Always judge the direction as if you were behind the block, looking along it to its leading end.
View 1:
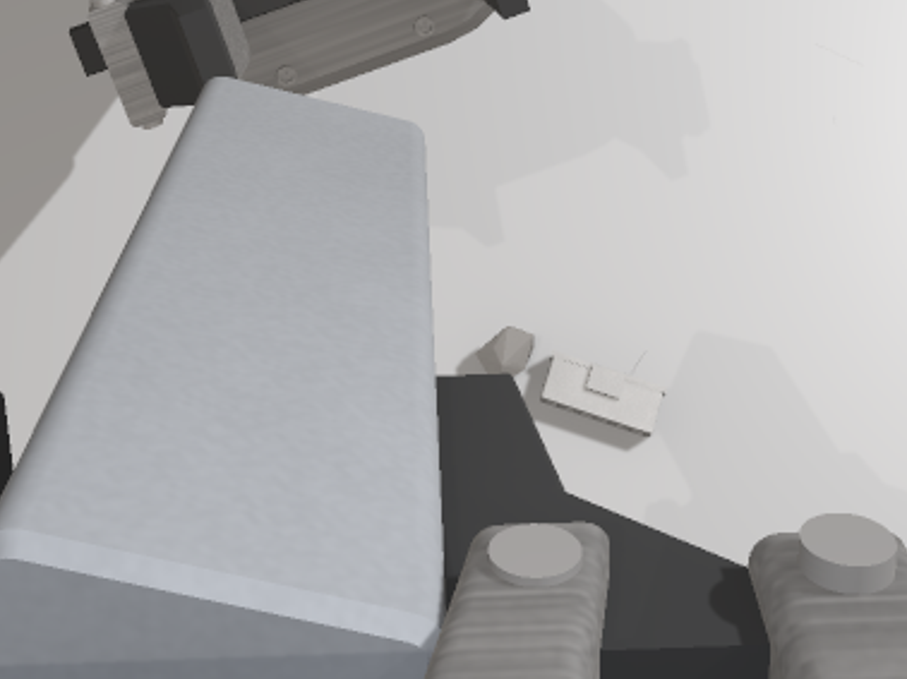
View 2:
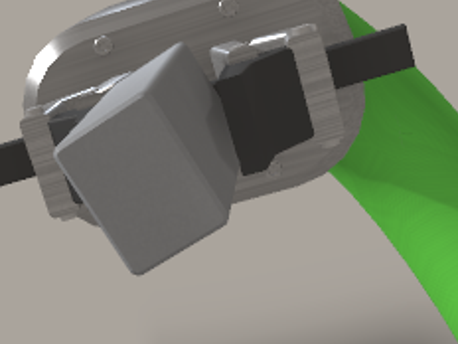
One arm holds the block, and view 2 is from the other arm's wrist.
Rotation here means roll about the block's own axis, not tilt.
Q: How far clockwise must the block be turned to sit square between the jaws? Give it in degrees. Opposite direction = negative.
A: -16
